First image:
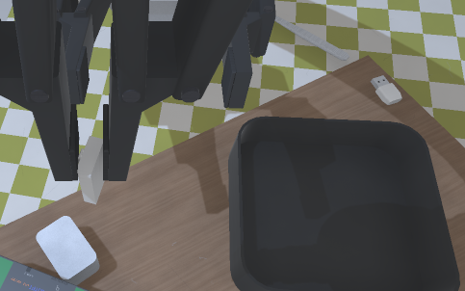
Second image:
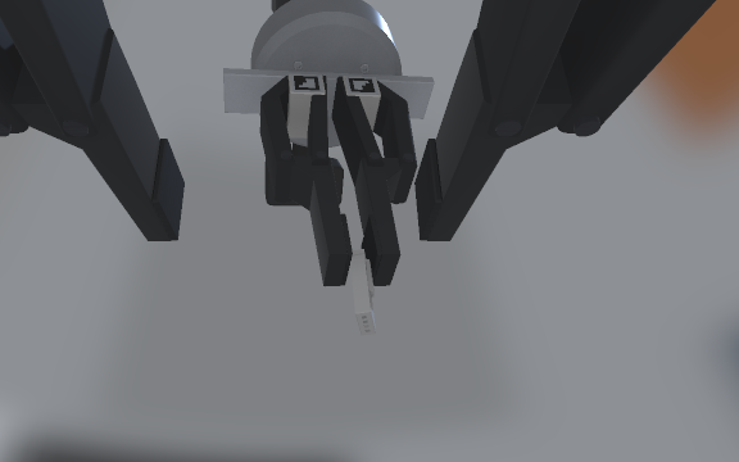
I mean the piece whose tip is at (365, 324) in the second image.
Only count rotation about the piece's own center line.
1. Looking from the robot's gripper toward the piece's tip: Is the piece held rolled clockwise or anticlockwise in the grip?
Clockwise
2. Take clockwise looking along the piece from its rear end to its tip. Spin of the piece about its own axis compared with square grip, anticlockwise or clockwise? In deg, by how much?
18 degrees clockwise
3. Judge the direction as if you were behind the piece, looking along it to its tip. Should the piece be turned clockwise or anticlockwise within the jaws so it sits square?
Anticlockwise
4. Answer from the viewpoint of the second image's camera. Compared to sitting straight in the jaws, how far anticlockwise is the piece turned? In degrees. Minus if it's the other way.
18
